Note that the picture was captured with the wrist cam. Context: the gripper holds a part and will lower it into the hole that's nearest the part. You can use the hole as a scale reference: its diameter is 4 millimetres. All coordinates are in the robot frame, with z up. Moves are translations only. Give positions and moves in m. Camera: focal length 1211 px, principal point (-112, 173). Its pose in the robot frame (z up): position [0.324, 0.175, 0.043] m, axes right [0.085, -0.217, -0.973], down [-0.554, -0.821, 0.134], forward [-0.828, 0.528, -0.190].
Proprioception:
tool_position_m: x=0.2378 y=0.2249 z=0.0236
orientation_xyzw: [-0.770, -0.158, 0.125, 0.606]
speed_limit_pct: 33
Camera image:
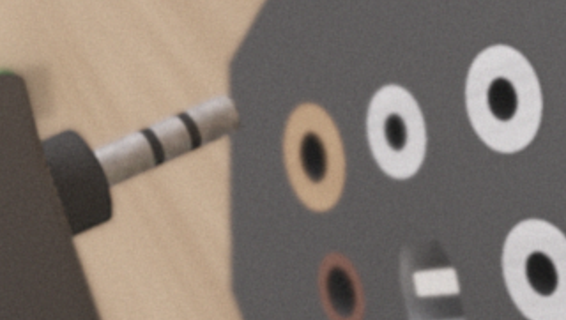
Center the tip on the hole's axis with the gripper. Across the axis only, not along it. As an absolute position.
x=0.2392 y=0.2215 z=0.0236
